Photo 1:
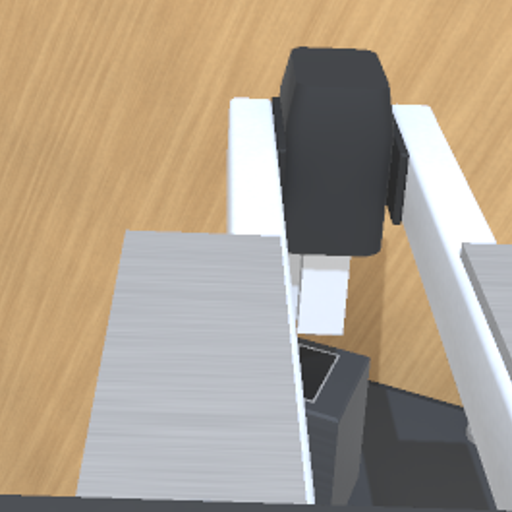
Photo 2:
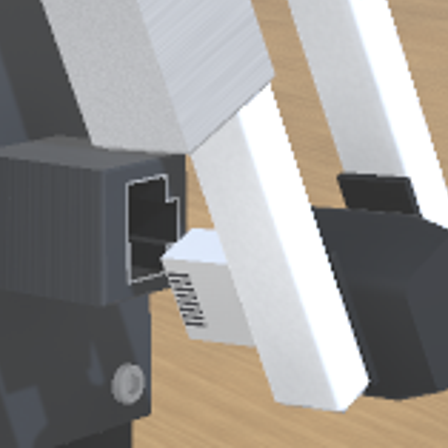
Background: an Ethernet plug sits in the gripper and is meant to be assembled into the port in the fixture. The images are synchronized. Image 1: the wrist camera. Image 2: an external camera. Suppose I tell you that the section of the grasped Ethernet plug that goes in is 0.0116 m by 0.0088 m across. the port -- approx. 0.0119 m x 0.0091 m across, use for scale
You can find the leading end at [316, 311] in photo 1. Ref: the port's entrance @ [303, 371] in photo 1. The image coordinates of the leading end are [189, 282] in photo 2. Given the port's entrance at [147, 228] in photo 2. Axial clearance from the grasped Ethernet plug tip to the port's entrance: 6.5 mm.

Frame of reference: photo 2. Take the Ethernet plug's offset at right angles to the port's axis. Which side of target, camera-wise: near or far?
Far.
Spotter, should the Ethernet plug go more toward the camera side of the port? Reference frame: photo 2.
Yes
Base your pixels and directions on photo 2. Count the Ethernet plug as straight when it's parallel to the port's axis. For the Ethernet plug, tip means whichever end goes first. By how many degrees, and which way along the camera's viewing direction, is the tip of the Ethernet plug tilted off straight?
2° away from the camera
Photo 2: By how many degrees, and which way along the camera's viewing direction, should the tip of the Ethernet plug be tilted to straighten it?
2° toward the camera
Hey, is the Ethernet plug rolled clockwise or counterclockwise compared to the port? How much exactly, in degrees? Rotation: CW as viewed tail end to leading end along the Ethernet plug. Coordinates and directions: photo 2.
counterclockwise, 23 deg
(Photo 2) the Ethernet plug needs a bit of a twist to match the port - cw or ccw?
cw
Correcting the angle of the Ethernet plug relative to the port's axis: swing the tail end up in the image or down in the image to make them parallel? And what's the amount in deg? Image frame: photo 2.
down, 2 deg
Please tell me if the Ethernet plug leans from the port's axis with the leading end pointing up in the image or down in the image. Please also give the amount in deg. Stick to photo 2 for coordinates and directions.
down, 2 deg
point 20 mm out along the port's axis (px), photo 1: [312, 250]
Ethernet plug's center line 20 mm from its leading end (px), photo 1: [326, 194]
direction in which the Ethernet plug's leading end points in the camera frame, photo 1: [-0.04, 0.94, 0.35]
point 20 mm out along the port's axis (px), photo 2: [272, 247]
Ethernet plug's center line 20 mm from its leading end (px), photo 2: [315, 296]
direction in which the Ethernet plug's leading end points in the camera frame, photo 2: [-0.78, 0.07, 0.62]
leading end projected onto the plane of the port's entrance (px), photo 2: [149, 276]
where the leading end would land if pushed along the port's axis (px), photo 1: [313, 349]
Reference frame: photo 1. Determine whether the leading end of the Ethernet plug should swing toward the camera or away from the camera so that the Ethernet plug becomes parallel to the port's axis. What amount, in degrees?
toward, 3 deg
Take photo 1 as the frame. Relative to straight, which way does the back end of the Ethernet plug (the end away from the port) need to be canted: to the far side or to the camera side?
Far side
